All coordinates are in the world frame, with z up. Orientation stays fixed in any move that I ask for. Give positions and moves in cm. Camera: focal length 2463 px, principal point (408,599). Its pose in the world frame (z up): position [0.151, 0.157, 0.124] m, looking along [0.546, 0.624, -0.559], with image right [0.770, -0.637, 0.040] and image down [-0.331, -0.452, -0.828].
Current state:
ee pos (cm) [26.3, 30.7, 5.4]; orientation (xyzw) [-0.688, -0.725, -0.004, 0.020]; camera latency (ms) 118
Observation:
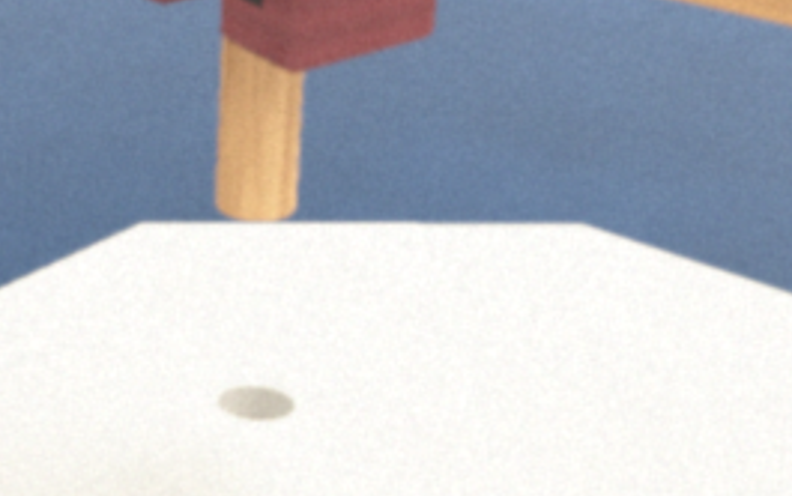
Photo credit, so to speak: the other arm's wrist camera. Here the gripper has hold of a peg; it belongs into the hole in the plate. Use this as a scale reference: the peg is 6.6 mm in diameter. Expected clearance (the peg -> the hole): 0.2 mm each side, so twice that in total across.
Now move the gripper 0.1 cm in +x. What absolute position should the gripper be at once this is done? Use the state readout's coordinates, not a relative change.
[26.4, 30.7, 5.4]
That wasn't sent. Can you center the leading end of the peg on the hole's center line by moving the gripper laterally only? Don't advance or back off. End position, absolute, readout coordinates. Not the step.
[26.5, 30.8, 5.4]
